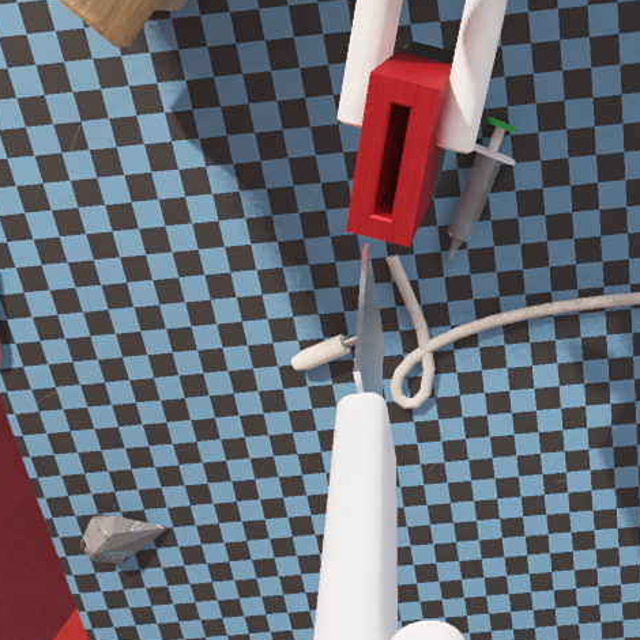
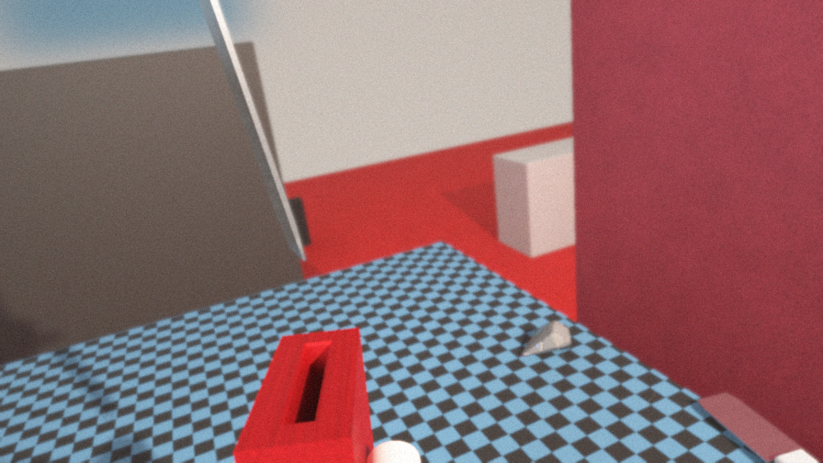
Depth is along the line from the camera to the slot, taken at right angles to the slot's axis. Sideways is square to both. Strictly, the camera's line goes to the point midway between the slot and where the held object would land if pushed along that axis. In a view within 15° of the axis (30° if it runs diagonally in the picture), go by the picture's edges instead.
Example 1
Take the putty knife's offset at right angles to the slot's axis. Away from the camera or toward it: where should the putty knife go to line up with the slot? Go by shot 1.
Toward it

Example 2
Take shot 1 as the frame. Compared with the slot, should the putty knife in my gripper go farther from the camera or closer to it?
It should go closer to the camera.

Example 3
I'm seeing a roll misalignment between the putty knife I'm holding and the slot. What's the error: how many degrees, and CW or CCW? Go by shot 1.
17° CCW

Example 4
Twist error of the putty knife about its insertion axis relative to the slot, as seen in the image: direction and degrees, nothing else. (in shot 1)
counterclockwise 17°

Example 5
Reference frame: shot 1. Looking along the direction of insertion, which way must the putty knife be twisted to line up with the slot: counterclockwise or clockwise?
clockwise

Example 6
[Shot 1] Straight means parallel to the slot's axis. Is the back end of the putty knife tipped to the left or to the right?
right

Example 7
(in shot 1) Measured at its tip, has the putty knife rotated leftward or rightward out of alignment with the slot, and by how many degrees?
Leftward, 11°

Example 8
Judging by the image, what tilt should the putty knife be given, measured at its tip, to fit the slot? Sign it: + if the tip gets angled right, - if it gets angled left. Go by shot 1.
11°
